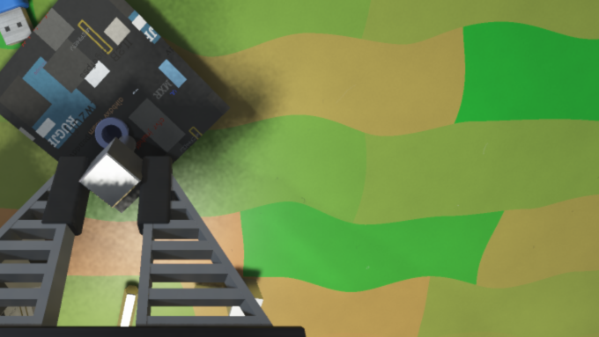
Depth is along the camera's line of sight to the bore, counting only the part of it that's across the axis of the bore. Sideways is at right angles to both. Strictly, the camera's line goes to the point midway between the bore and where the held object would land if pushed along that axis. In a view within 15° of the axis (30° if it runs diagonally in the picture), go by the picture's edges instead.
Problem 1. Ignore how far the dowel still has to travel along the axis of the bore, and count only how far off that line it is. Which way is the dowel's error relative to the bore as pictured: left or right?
Right
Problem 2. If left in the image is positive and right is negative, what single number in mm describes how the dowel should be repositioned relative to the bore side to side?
+7 mm
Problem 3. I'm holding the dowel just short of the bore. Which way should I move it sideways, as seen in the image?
Left.
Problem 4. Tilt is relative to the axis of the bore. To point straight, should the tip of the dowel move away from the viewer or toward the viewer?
away
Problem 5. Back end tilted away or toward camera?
away
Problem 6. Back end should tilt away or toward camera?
toward
